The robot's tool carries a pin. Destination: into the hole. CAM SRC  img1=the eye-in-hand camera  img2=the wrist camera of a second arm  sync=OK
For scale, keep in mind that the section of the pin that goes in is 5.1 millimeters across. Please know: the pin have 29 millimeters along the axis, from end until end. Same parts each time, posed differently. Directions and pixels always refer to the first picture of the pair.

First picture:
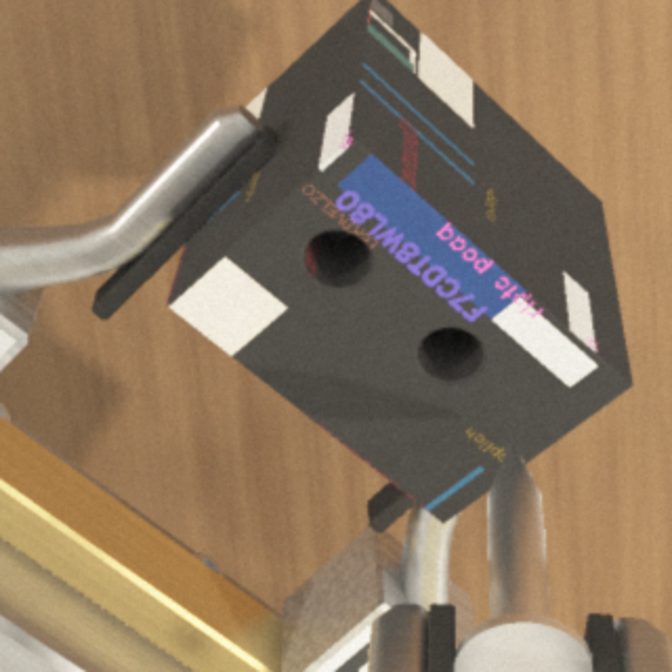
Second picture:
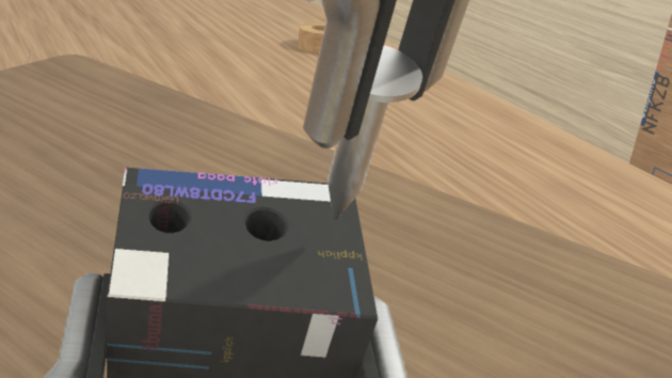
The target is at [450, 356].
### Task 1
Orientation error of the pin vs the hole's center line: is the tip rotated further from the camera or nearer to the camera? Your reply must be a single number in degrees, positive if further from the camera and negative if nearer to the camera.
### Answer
0.0
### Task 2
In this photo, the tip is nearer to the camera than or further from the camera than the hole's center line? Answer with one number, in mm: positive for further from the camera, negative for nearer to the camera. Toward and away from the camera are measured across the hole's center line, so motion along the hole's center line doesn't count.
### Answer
8.1

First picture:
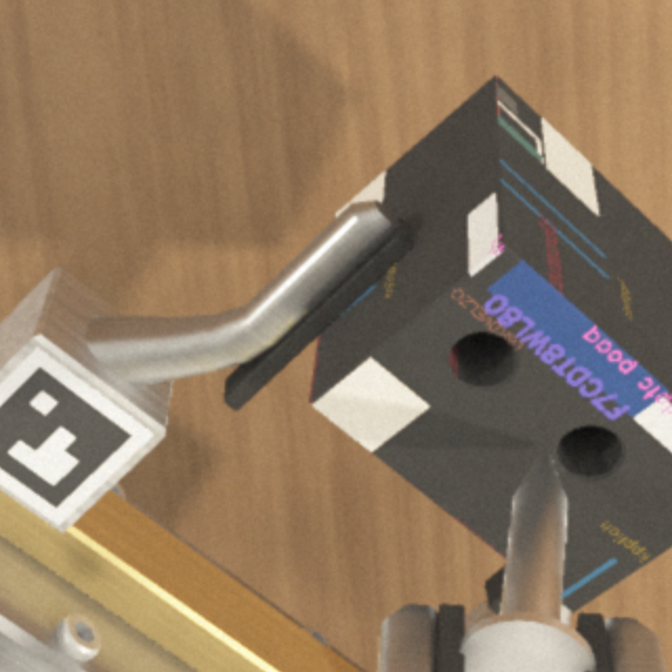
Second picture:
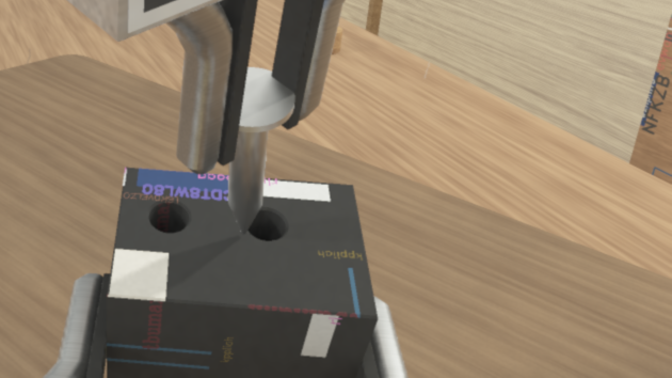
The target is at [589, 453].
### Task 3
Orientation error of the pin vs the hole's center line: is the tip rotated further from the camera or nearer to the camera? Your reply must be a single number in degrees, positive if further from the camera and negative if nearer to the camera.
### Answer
1.6
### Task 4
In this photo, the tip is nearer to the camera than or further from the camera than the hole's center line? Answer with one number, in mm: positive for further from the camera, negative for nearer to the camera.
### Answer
-1.3

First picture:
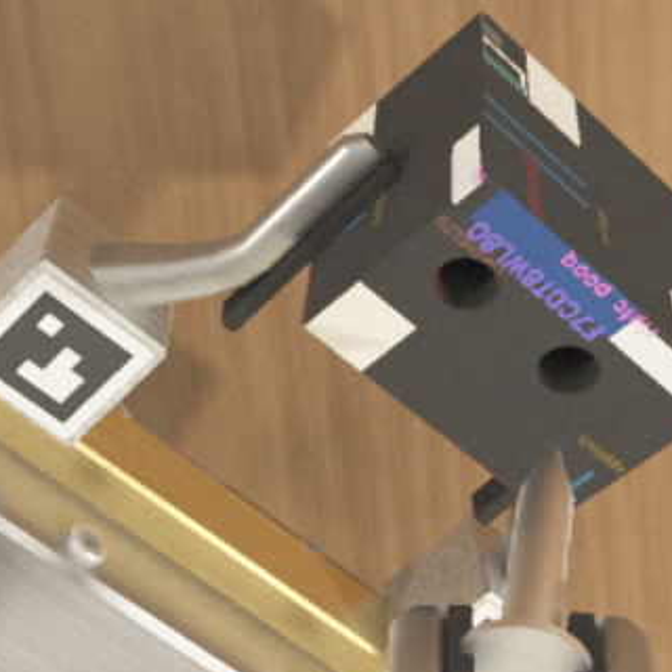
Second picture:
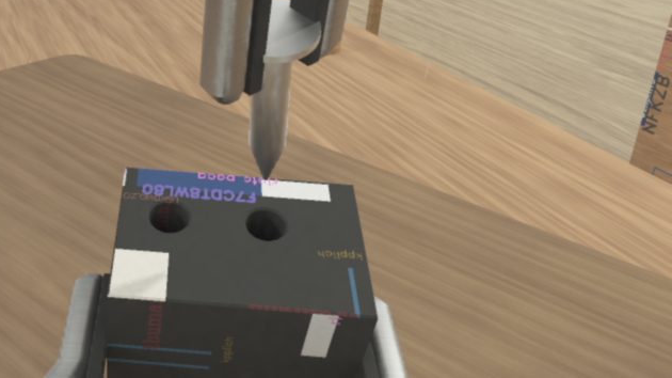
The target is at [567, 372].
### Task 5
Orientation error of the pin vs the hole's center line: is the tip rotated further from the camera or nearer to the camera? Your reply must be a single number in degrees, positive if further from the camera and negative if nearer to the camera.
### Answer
1.4
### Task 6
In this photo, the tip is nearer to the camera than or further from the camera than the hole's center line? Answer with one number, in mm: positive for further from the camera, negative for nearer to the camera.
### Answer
-0.5

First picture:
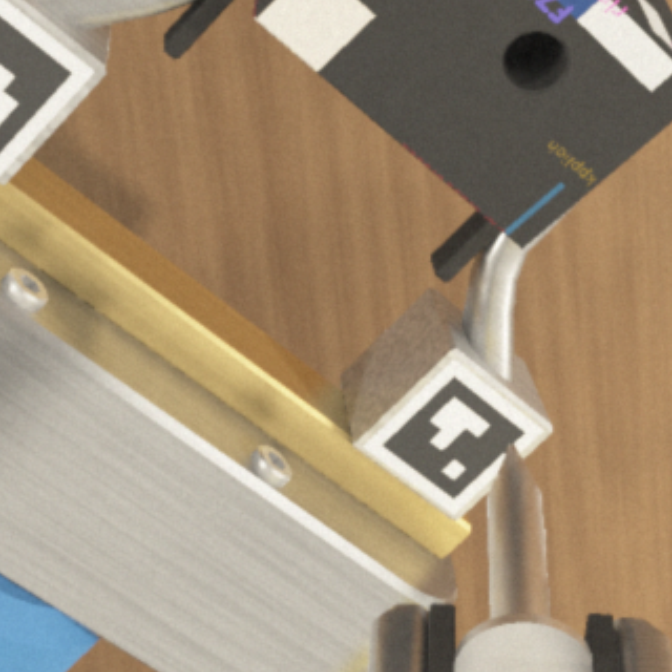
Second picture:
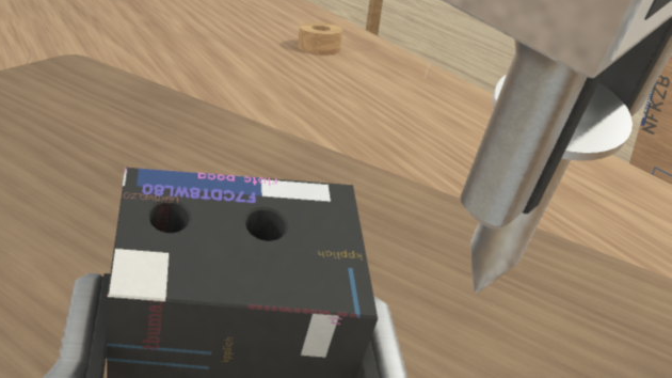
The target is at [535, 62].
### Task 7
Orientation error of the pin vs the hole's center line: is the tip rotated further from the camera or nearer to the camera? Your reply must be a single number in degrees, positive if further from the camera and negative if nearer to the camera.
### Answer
1.1
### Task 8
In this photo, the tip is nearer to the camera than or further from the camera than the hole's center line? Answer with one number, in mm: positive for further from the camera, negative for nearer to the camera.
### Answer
30.5
